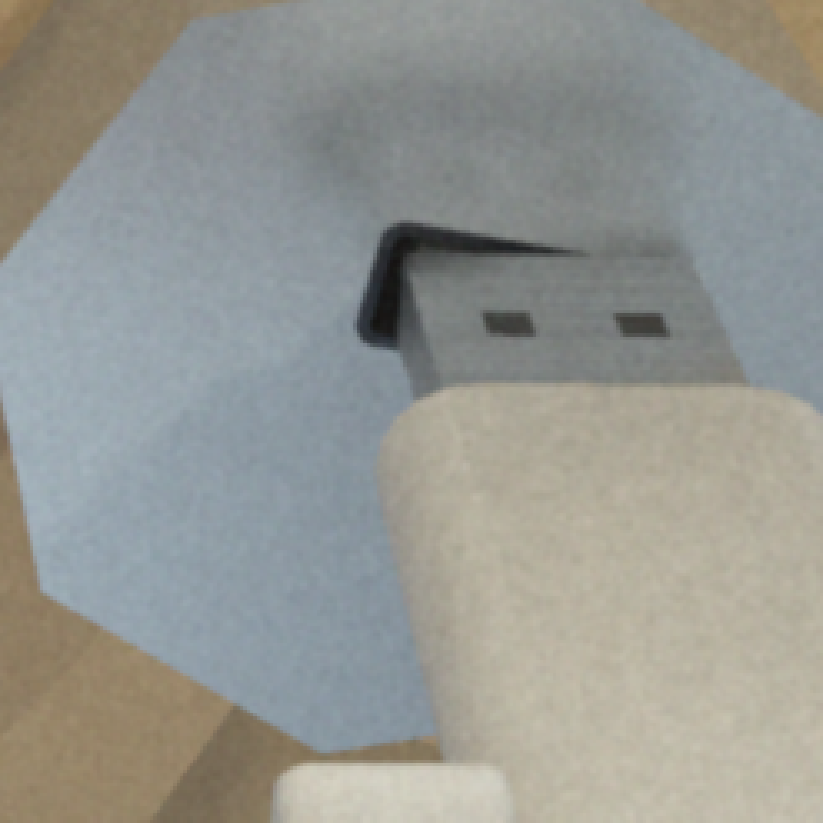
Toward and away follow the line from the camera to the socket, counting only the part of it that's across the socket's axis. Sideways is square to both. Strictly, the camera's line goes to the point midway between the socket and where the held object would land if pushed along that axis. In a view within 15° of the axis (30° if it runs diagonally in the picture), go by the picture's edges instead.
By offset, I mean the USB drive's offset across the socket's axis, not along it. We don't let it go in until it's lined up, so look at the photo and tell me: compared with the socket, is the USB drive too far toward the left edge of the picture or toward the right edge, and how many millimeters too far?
Toward the right edge, 1 mm
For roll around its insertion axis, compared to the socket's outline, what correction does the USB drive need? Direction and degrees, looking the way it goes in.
Clockwise 11°
